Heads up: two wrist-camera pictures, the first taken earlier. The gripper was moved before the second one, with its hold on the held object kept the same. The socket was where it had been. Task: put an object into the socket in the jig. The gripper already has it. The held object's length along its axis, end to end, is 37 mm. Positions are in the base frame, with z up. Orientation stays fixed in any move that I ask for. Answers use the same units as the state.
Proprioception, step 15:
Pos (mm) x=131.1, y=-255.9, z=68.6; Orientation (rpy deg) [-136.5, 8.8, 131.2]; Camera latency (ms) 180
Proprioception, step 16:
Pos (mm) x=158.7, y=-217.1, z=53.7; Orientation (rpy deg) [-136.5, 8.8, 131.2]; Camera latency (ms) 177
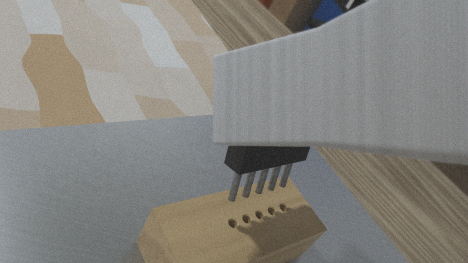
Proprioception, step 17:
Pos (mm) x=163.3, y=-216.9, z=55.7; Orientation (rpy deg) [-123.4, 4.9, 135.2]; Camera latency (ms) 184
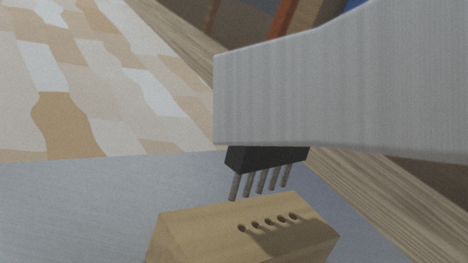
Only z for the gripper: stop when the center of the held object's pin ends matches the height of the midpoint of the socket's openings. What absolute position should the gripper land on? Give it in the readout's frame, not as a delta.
x=163.3, y=-216.9, z=48.8
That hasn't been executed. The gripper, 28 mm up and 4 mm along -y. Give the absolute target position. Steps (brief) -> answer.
Now at x=163.3, y=-216.9, z=55.7
Move by x=0.0, y=-4.0, z=28.0
x: 163.3 + 0.0 = 163.3
y: -216.9 - 4.0 = -220.9
z: 55.7 + 28.0 = 83.7
=> x=163.3, y=-220.9, z=83.7
